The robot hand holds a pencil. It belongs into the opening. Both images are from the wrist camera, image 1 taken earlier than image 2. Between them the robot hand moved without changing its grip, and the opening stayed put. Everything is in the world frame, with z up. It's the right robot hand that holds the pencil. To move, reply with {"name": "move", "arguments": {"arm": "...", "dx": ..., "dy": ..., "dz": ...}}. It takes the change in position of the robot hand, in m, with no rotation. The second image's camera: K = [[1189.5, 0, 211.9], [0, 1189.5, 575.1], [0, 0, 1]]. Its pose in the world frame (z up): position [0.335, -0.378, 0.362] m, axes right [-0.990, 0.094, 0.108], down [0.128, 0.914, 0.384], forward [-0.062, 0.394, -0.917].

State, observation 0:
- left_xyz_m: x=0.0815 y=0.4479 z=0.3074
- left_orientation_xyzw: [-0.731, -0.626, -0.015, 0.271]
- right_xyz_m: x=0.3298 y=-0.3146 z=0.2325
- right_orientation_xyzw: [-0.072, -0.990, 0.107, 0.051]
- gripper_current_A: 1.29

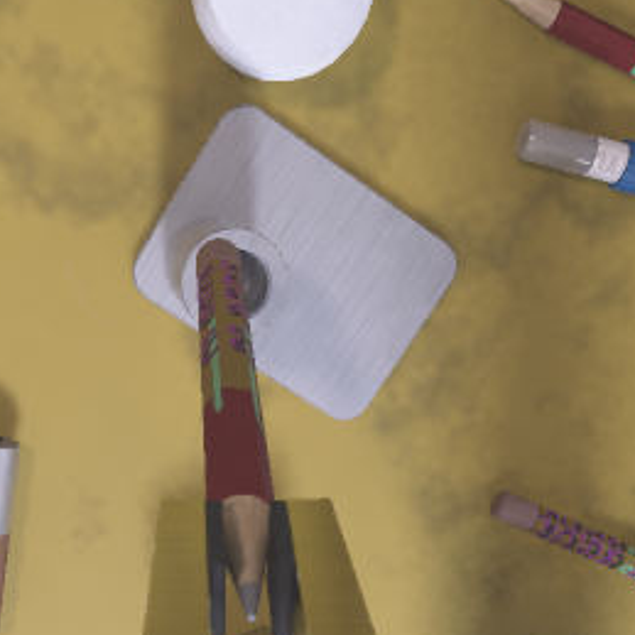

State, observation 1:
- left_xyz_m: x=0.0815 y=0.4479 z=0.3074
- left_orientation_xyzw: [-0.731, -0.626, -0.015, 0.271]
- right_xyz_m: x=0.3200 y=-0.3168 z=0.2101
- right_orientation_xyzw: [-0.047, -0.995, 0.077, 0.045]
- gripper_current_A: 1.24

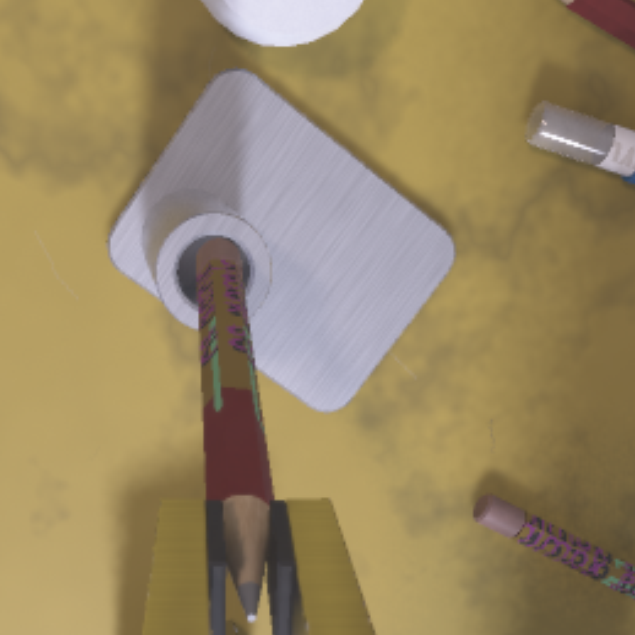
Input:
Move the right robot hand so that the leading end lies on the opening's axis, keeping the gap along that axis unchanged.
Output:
{"name": "move", "arguments": {"arm": "right", "dx": 0.0000, "dy": 0.0052, "dz": 0.0000}}
